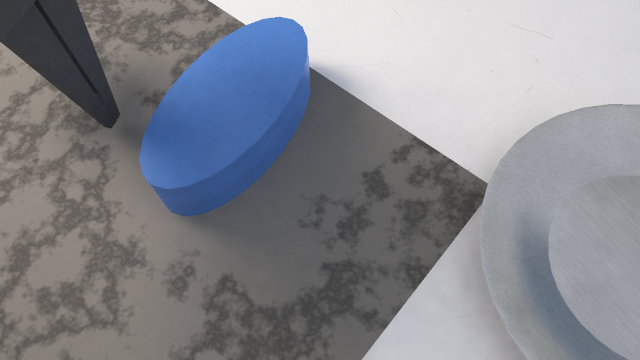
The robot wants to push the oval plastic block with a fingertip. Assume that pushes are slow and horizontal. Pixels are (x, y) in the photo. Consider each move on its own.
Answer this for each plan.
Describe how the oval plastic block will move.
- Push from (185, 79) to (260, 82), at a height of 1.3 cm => It slides, and turns clockwise by about 30° (seen from above).
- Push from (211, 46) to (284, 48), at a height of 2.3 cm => It slides, and turns clockwise by about 20° (seen from above).
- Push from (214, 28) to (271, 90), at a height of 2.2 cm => It slides, and turns clockwise by about 25° (seen from above).
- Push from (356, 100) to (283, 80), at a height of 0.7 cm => It slides, and turns counterclockwise by about 15° (seen from above).
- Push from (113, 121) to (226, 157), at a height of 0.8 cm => It slides, and turns counterclockwise by about 25° (seen from above).
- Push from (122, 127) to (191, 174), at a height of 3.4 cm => It slides, and turns counterclockwise by about 25° (seen from above).
